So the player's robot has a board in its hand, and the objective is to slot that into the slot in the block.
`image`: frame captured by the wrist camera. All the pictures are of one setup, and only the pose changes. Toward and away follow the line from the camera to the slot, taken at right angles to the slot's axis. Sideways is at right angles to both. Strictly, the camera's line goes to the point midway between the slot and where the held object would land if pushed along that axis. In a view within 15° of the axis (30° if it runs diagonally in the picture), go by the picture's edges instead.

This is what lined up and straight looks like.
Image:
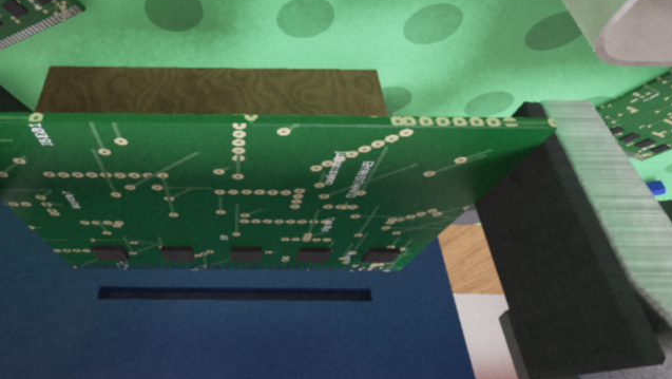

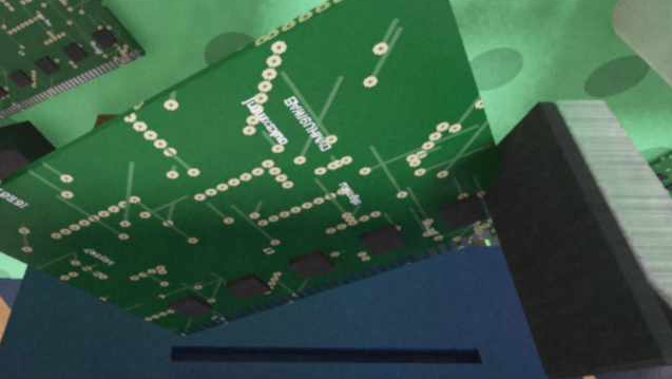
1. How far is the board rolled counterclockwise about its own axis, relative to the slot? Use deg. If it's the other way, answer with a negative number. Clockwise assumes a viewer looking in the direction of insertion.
4.7

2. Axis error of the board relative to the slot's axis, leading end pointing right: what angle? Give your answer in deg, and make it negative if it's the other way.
27.0

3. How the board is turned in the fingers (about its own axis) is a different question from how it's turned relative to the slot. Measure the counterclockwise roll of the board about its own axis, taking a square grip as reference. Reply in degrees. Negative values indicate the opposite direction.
4.9

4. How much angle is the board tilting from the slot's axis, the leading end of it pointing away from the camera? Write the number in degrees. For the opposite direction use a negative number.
18.7

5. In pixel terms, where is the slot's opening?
(325, 354)

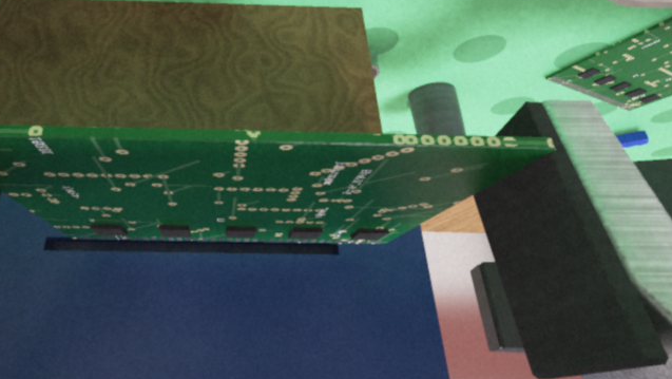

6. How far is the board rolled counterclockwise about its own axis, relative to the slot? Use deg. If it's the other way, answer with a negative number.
0.0

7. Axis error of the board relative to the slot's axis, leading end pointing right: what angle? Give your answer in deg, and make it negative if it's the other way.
0.0

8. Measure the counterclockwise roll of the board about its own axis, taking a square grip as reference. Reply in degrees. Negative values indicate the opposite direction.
-0.1

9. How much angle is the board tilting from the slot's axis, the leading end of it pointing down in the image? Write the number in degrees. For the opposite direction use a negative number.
-0.5

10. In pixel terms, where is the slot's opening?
(193, 245)

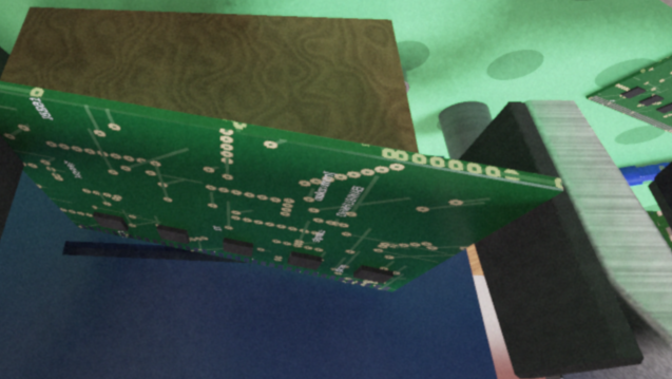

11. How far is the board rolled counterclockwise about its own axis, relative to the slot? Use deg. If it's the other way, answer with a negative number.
-8.7

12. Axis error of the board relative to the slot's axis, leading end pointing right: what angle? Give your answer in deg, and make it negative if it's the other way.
0.0

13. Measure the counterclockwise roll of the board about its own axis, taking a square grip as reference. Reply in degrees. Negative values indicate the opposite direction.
-10.7

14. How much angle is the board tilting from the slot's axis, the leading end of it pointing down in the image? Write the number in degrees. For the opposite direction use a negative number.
0.0

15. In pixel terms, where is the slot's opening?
(218, 254)

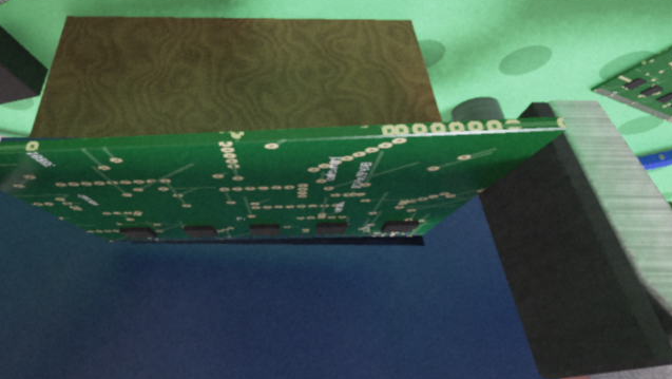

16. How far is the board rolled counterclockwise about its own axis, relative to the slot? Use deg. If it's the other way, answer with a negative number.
0.0

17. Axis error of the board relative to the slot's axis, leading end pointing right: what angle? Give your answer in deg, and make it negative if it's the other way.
4.9

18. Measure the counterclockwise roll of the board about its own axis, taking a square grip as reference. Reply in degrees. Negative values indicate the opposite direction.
0.4

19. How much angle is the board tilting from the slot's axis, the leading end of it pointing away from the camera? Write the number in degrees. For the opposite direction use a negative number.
8.5

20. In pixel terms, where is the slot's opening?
(277, 238)

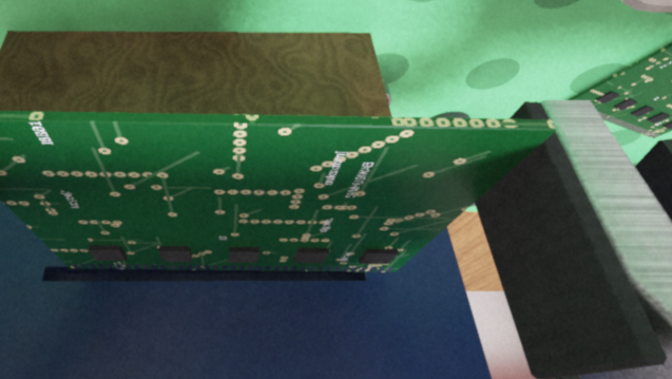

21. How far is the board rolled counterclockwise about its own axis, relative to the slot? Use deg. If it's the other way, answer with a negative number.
-0.7

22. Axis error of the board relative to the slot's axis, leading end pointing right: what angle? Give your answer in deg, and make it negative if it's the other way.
-0.4

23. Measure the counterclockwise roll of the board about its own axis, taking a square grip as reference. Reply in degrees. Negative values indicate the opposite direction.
0.0

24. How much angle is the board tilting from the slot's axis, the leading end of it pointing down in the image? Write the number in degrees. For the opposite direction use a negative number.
0.1

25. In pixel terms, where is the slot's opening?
(204, 273)

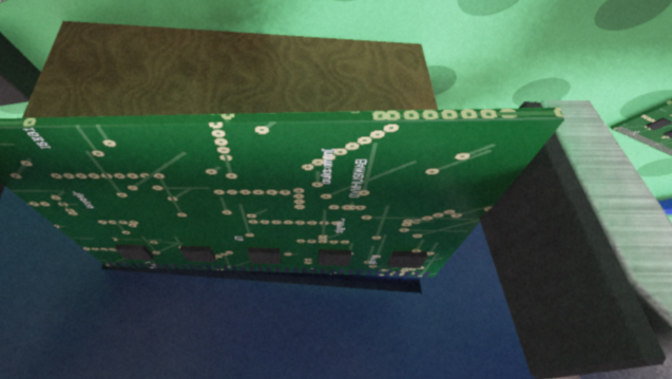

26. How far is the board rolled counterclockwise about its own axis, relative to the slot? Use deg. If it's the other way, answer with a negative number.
-0.1

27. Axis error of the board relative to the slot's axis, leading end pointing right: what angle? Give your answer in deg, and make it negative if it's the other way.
8.7

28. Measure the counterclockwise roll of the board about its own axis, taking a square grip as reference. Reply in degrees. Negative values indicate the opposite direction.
-3.5

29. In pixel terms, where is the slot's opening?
(260, 273)
